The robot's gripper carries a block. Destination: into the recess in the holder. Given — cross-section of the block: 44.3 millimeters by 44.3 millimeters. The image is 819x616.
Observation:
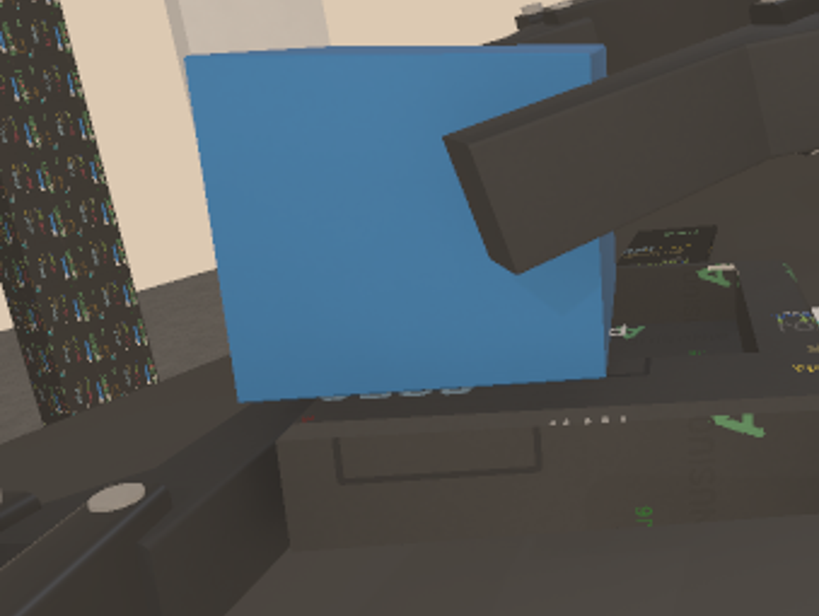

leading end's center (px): (465, 327)
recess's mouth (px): (610, 306)
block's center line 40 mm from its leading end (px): (442, 64)
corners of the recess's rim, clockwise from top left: (499, 272), (735, 264), (759, 352), (427, 368)
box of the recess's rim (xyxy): [427, 264, 759, 368]
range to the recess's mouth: 13.9 cm
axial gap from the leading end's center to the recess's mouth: 1 mm
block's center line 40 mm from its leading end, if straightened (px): (443, 64)
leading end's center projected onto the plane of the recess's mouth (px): (466, 334)
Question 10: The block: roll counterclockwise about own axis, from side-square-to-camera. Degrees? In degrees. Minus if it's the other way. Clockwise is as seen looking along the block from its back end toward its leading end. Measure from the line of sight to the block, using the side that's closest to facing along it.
-13
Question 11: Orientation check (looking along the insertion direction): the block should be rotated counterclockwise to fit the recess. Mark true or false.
False
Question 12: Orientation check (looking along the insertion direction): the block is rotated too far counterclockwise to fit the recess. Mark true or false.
True
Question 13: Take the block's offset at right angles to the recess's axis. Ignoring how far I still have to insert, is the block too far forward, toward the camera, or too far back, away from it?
It's too far forward.
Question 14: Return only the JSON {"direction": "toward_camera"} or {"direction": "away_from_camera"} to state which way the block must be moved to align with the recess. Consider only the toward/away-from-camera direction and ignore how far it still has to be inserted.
{"direction": "away_from_camera"}
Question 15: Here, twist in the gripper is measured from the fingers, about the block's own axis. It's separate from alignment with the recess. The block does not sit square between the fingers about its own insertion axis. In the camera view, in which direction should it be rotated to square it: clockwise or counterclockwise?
Counterclockwise
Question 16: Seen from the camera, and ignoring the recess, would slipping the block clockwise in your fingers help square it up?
No
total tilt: 1 degree
